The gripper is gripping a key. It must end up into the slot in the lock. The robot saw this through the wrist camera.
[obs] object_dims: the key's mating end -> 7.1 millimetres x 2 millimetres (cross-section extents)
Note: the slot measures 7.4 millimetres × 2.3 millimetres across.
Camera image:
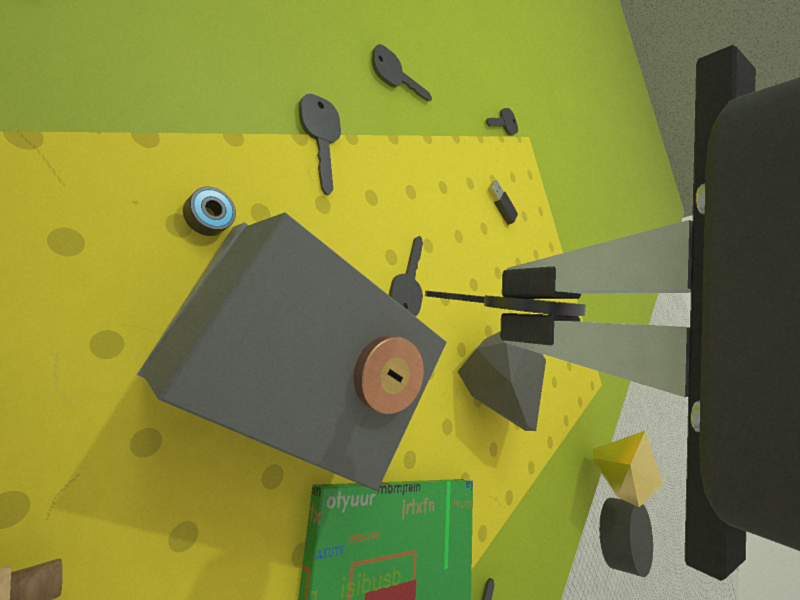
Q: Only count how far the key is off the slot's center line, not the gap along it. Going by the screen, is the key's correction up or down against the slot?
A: The correction is down on the screen.
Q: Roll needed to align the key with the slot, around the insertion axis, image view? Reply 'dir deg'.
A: cw 30
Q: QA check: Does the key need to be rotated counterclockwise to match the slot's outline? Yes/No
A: No
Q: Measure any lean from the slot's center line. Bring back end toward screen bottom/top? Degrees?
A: Toward screen top, 3°
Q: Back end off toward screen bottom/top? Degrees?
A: Toward screen bottom, 3°
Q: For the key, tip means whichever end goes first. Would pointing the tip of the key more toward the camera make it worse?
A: Yes
